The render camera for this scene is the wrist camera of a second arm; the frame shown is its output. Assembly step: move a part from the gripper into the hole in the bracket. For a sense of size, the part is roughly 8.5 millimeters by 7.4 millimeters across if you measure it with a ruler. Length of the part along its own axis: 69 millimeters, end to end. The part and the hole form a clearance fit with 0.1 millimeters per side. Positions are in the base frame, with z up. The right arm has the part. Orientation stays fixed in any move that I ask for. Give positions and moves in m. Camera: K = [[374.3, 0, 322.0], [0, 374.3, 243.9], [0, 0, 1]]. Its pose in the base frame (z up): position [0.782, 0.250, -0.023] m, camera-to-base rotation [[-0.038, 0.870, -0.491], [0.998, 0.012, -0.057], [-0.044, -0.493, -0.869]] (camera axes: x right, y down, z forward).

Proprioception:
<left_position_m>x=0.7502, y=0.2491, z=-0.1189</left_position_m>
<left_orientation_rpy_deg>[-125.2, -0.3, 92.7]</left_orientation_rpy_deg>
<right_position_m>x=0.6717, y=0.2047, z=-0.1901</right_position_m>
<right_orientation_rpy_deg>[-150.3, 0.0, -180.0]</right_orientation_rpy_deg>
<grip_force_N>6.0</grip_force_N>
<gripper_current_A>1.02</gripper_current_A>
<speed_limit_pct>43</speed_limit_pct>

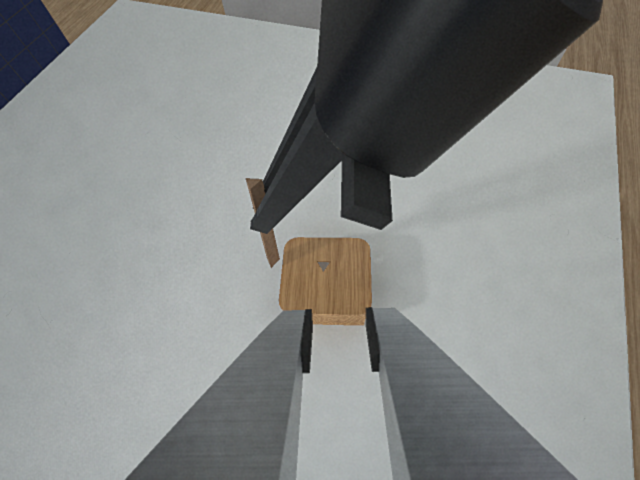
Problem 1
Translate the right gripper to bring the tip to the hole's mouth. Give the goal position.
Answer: x=0.6718, y=0.2368, z=-0.1924

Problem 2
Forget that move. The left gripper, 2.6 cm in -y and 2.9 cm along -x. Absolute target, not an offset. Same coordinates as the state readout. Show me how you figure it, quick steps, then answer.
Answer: Now at x=0.7502, y=0.2491, z=-0.1189
Move by x=-0.0290, y=-0.0260, z=0.0000
x: 0.7502 - 0.0290 = 0.7212
y: 0.2491 - 0.0260 = 0.2231
z: -0.1189 + 0.0000 = -0.1189
Answer: x=0.7212, y=0.2231, z=-0.1189
